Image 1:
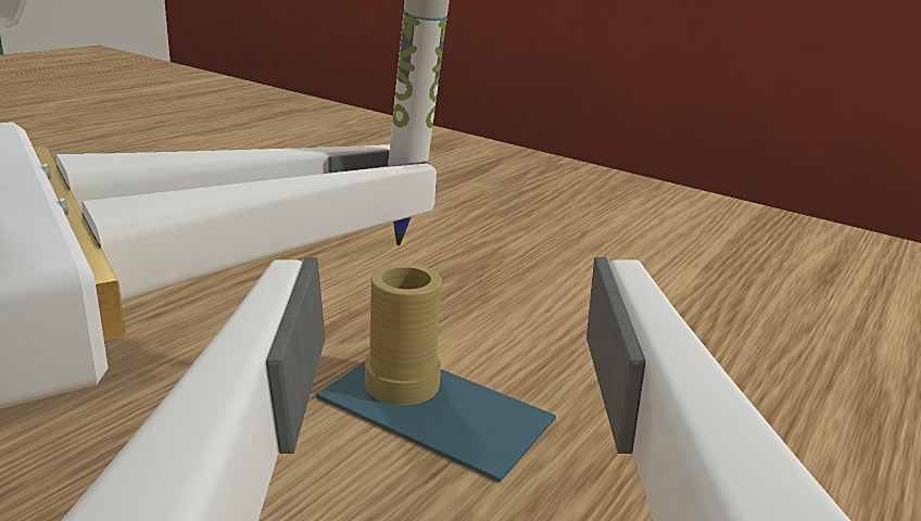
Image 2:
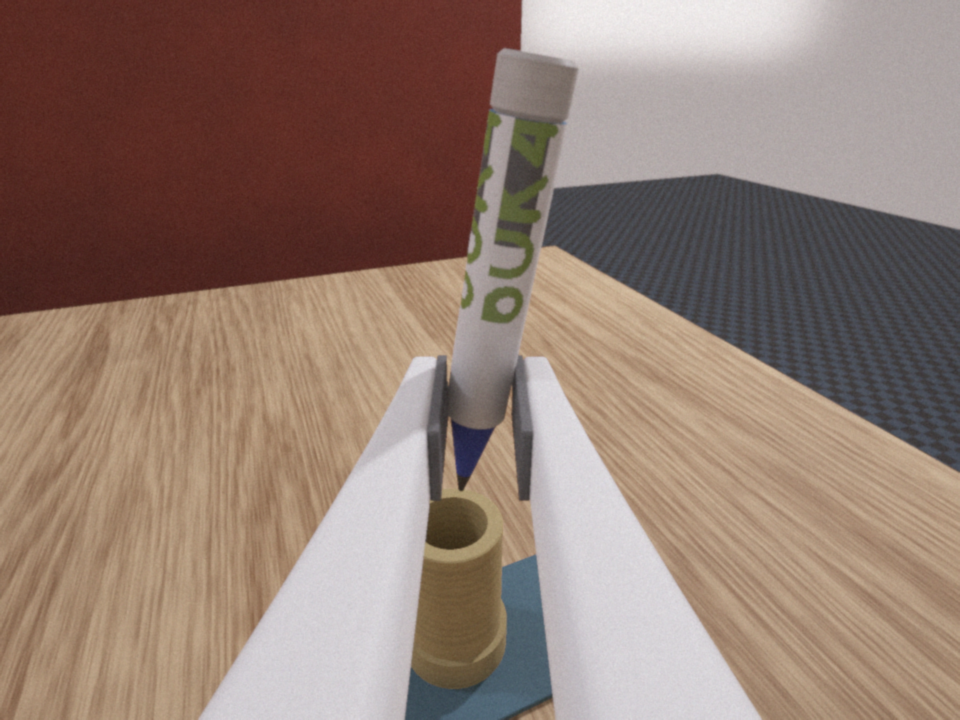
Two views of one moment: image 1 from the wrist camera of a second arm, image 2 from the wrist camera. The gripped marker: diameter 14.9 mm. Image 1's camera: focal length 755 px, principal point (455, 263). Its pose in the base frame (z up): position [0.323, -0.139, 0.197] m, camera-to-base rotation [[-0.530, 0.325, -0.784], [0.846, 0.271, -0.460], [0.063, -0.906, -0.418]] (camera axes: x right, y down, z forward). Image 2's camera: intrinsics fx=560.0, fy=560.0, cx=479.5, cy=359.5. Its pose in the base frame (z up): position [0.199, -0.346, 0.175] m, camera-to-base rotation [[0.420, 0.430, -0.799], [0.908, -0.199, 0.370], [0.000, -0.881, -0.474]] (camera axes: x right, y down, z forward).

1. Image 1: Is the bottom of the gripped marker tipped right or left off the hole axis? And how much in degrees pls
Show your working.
Bottom at (398, 244)
50 mm back along its center line: (411, 130)
If it were straight, that would be at (402, 124)
The difference has a component of 9.4 px right
At about 2.67 px/mm, that's 9.4 / 2.67 = 3.5 mm
Its tail end leans asin(3.5 / 50) = 4° that way, so its bottom points left
So: Left, 4°

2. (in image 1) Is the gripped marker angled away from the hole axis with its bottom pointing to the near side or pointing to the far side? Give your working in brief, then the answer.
If it were straight, the gripped marker would be seen about 66° from end-on
It's seen about 59° from end-on
Its tail end leans 66 - 59 = 7° to the near side, so its bottom points to the far side
So: Far side

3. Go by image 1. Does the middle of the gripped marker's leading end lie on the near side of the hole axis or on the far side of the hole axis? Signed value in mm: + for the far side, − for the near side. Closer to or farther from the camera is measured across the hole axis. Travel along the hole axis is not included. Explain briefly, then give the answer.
Image 1: bottom at (398, 244), hole at (406, 278)
Image 2: bottom at (461, 489), hole at (451, 522)
Let g be the gap along the axis, d the offset away from image 1's camera, and s the offset to the right in image 1
s ≈ -3.8 mm
In image 1 it looks 13.4 mm out along the axis: 0.9 g + 0.44 d = 13.4
In image 2 it looks 2.7 mm across the axis (right is positive): -0.83 d + 0.56 s = 2.7
Solving: g = 17.7 mm, d = -5.8 mm
So: -5.8

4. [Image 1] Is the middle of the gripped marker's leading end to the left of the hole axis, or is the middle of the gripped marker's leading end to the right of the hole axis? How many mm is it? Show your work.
Bottom at (398, 244), hole at (406, 278)
Gap along the axis ≈ 17.8 mm
Pushed straight in, it lands at (397, 283)
Its miss has a component of 9.1 px left
Scale that way ≈ 2.38 px/mm
Offset = 9.1 / 2.38 = 3.8 mm
So: Left, 3.8 mm

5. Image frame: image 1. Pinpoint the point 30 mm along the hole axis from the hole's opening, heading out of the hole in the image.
(409, 212)

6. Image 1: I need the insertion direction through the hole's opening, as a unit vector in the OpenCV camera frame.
[-0.06, 0.91, 0.42]

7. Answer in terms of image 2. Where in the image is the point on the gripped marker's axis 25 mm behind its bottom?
(474, 412)

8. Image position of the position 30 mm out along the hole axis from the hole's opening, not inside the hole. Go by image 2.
(449, 438)

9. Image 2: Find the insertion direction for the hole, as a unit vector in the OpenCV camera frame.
[0.00, 0.88, 0.47]

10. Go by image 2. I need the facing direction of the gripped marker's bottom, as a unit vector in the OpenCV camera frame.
[-0.15, 0.87, 0.47]

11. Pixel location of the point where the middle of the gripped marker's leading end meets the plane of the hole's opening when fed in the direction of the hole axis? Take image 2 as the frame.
(462, 538)

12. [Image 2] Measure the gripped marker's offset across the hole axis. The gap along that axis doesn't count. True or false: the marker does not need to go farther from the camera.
False

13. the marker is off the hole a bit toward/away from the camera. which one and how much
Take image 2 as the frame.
toward, 6.4 mm
